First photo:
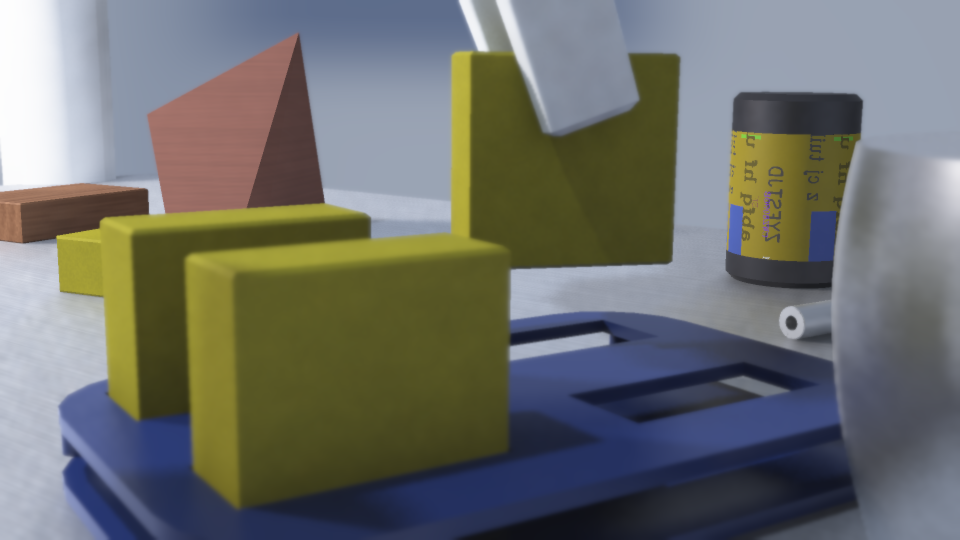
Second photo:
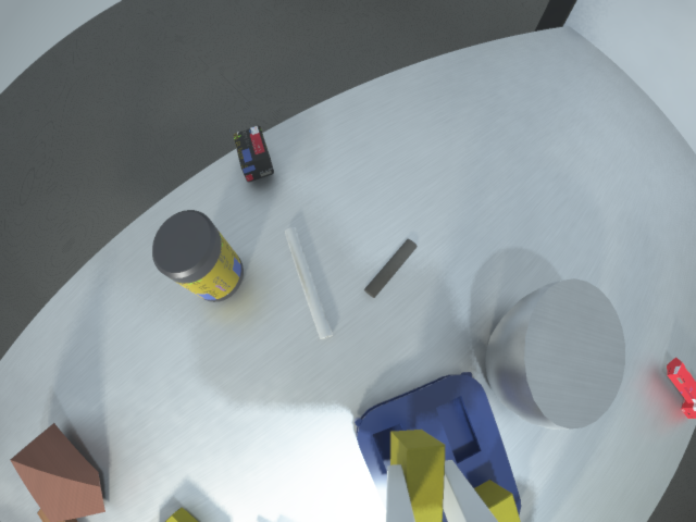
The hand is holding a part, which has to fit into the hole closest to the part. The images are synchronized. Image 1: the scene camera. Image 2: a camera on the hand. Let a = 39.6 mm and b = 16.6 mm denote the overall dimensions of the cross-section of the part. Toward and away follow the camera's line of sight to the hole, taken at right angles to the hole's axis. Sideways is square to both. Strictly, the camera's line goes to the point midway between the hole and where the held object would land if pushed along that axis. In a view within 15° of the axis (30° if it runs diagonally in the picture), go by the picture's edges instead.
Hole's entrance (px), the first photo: (550, 340)
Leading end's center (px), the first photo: (559, 260)
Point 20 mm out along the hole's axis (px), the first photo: (552, 239)
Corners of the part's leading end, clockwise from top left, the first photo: (455, 257), (638, 251), (667, 264), (472, 270)
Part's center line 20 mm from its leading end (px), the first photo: (562, 157)
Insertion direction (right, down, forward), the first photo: [-0.01, 0.98, 0.18]
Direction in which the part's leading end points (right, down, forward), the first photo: [-0.01, 0.98, 0.18]
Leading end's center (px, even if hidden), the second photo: (405, 464)
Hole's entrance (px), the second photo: (398, 458)
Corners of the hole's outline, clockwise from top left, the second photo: (372, 434), (400, 423), (422, 480), (395, 491)
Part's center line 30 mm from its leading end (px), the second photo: (420, 482)
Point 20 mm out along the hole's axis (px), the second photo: (405, 468)
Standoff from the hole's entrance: 16.0 mm
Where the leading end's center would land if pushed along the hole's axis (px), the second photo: (399, 456)
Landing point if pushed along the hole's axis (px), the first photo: (558, 340)
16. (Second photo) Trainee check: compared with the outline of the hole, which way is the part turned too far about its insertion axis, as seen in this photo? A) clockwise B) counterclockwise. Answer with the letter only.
A
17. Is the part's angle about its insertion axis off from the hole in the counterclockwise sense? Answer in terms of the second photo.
No.
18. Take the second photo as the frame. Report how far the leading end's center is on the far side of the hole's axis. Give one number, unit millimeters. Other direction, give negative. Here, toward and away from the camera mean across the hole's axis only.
-0.5
